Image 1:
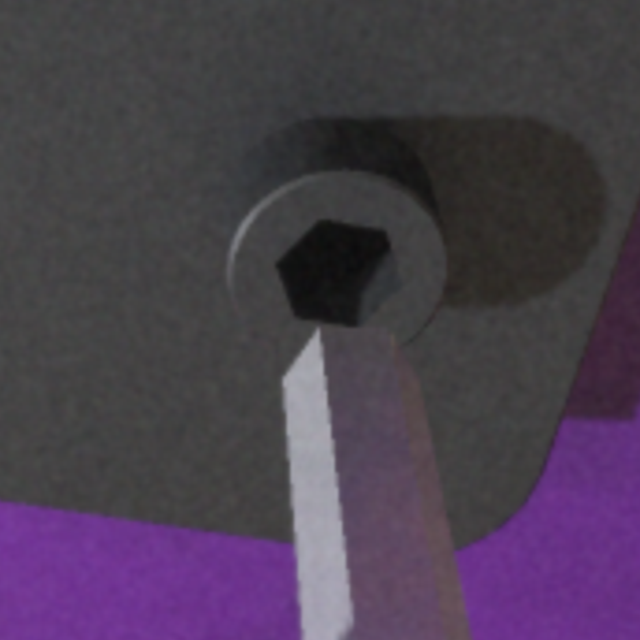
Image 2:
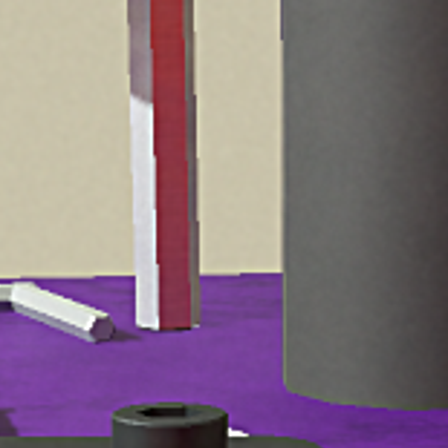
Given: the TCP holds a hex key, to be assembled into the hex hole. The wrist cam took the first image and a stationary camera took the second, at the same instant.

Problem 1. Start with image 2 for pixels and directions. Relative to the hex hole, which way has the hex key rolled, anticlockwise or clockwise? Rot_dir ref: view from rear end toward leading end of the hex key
anticlockwise
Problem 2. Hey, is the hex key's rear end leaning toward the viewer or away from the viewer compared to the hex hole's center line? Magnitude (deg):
away, 0.4°
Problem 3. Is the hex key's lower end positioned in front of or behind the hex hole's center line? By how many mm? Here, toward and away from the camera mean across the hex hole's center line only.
in front, 1.1 mm
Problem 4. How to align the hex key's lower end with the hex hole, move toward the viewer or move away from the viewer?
away
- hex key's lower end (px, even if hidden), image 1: (350, 374)
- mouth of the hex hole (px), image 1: (339, 274)
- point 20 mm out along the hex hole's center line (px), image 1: (364, 416)
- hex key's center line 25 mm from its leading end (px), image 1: (381, 594)
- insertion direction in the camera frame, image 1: [-0.02, -0.52, 0.86]
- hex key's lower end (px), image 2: (169, 328)
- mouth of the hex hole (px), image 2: (169, 412)
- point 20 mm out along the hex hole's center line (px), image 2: (169, 278)
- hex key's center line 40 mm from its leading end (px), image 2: (161, 51)
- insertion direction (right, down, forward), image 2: [0.00, 0.97, 0.23]
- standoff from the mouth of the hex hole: 12.9 mm
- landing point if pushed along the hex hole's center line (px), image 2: (169, 414)
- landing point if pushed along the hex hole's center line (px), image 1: (335, 287)
